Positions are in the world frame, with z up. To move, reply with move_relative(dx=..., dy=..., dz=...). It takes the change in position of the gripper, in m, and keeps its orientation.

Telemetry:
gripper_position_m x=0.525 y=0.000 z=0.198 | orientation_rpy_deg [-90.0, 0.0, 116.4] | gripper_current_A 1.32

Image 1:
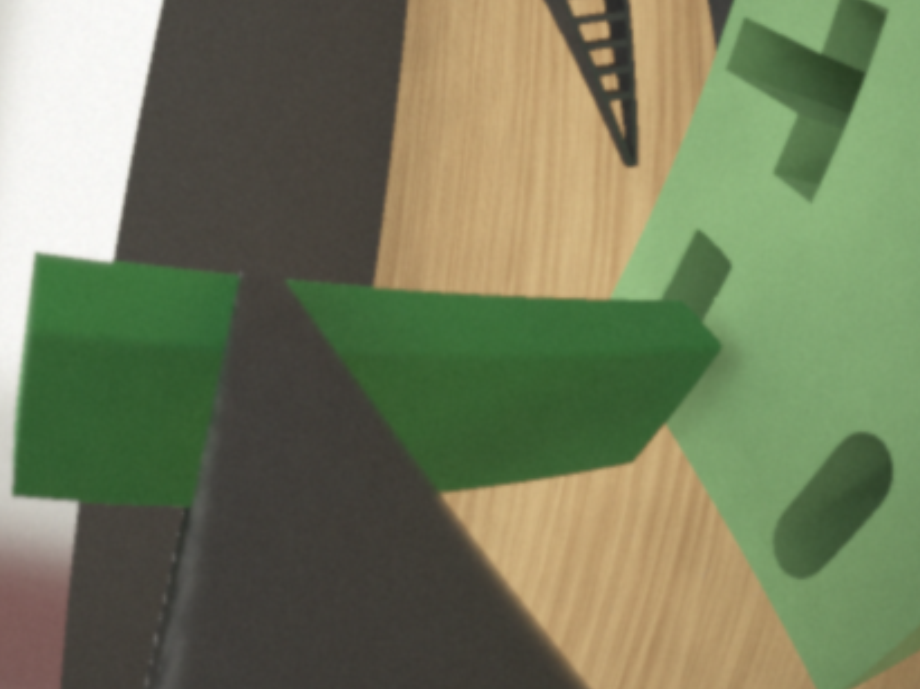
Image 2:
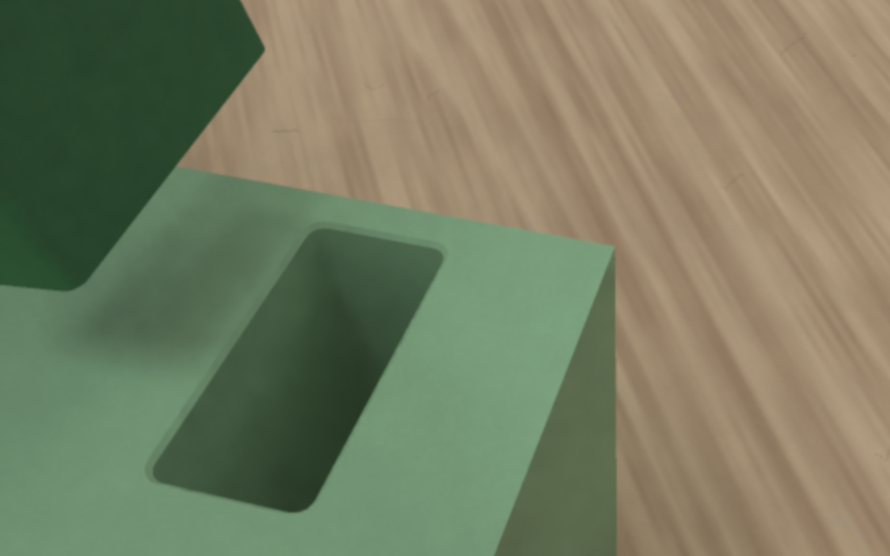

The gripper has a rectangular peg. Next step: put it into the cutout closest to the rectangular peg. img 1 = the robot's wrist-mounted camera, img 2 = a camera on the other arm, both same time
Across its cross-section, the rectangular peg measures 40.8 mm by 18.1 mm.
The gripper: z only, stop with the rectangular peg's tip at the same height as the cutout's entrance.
move_relative(dx=0.000, dy=0.000, dz=-0.019)
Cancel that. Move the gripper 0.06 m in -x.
move_relative(dx=-0.060, dy=0.000, dz=0.000)
